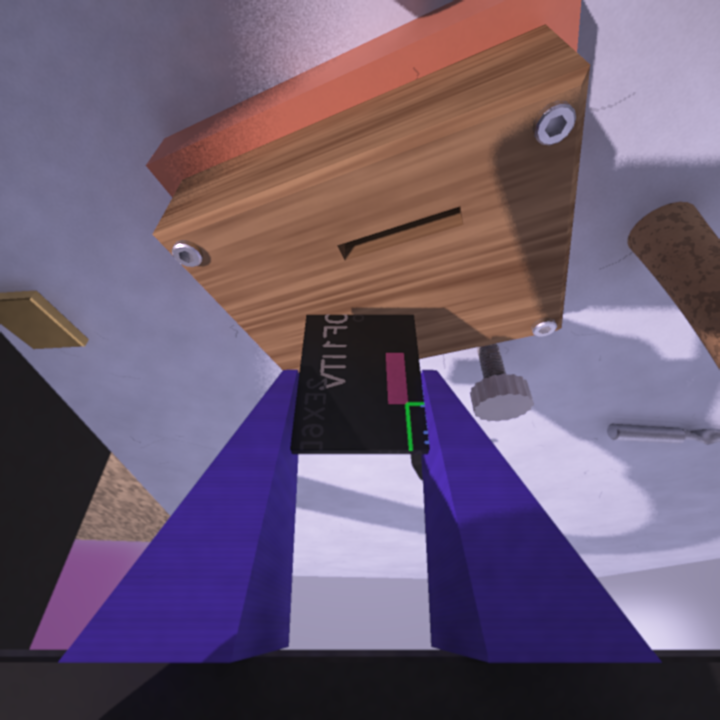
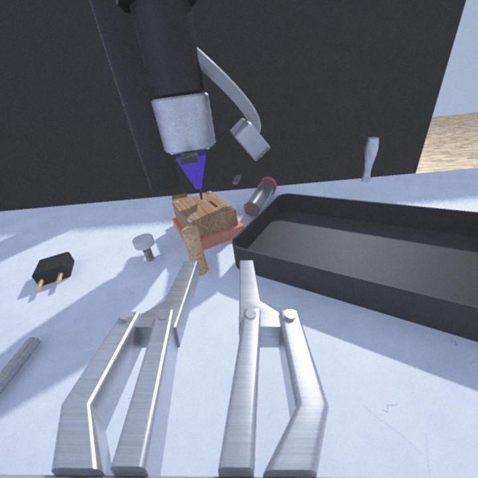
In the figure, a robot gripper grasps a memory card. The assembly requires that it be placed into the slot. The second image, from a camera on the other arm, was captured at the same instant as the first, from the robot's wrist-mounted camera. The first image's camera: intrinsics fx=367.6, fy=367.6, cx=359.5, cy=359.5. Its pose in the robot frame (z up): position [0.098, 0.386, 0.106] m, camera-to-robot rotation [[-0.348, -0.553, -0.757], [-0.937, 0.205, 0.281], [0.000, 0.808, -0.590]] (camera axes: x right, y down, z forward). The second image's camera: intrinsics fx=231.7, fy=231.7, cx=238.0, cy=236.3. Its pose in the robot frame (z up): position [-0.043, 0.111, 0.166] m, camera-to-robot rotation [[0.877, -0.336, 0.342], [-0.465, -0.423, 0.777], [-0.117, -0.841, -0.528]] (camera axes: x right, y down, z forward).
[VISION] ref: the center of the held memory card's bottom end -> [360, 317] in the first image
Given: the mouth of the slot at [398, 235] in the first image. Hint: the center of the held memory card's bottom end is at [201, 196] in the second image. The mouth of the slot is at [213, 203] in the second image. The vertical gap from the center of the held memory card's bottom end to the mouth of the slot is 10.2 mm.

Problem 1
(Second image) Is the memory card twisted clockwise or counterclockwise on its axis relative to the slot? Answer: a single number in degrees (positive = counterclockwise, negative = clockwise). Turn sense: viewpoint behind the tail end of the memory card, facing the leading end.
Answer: -20
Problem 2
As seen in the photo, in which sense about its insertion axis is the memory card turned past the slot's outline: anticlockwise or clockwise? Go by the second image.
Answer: clockwise
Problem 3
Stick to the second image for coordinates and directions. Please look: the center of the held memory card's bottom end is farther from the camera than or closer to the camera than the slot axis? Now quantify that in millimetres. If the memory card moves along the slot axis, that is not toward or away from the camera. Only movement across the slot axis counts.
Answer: farther, 8.9 mm
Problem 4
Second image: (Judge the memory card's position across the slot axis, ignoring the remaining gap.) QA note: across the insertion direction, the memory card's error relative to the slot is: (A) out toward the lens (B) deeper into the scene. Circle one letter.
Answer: B
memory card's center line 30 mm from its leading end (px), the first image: [359, 441]
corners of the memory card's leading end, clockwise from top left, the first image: [306, 313], [414, 314], [412, 320], [307, 320]
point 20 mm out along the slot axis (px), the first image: [405, 303]
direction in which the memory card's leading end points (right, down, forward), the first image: [0.00, -0.80, 0.60]
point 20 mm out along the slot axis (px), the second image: [210, 190]
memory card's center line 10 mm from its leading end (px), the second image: [200, 189]
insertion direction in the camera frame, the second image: [0.12, 0.84, 0.53]
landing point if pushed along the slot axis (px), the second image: [203, 203]
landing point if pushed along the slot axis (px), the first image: [360, 285]
